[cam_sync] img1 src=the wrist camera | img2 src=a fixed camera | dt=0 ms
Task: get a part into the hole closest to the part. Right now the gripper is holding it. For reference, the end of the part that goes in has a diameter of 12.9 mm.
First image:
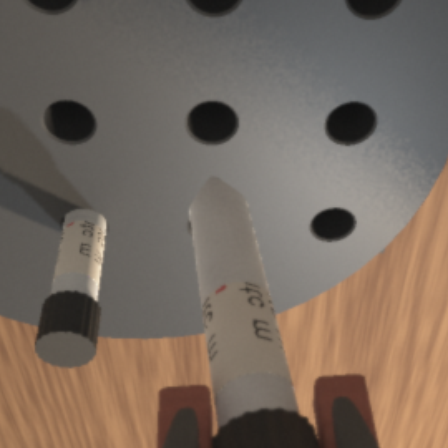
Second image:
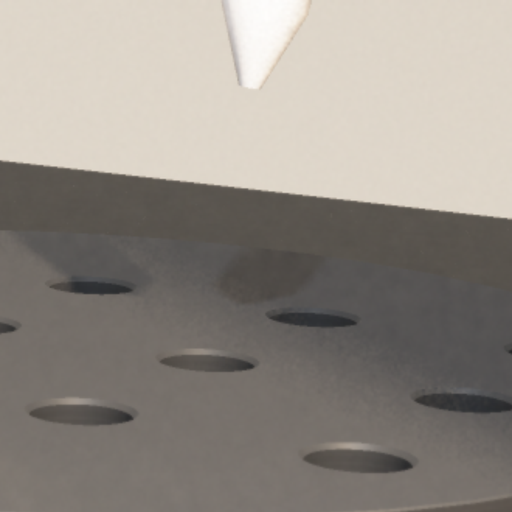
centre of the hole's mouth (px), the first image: (212, 123)
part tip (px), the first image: (213, 182)
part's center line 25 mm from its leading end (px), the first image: (226, 249)
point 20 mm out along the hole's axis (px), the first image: (213, 168)
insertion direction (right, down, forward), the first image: [-0.06, -0.69, 0.72]
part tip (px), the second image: (249, 87)
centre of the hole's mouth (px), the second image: (207, 360)
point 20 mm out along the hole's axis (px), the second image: (215, 223)
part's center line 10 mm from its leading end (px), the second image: (262, 17)
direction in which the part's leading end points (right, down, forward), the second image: [-0.17, 0.96, 0.23]
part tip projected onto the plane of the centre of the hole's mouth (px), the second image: (233, 347)
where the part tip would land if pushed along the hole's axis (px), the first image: (210, 91)
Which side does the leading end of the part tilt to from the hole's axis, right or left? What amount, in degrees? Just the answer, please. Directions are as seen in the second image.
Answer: 7 degrees left
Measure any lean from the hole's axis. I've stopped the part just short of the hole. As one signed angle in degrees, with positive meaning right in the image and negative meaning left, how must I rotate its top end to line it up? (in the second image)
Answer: -7°
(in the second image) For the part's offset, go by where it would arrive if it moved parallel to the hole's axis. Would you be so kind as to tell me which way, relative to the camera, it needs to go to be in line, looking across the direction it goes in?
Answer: Toward the camera
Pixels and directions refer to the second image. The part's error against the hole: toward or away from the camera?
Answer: Away
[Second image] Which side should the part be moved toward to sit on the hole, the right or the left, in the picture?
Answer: left
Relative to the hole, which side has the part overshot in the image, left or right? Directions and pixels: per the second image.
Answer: Right
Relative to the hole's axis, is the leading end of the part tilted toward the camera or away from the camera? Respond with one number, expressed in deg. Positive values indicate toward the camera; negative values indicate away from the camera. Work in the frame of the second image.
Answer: 4
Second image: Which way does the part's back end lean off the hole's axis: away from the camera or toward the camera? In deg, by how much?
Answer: 4 degrees away
